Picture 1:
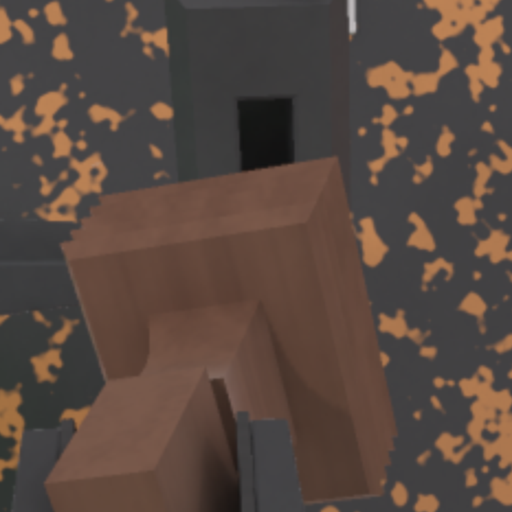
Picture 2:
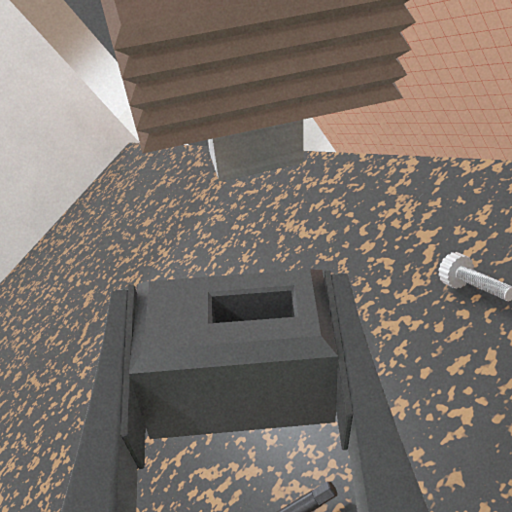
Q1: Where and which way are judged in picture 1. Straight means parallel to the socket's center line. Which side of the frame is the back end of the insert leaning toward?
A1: Left
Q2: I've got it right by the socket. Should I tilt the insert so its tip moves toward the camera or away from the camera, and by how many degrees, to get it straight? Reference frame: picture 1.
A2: Tip toward the camera, 2°
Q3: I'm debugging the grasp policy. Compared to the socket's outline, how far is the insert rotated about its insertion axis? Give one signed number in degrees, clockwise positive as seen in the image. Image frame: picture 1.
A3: -11°
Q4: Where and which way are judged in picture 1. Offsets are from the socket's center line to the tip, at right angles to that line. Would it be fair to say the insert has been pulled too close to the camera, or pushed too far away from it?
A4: pushed
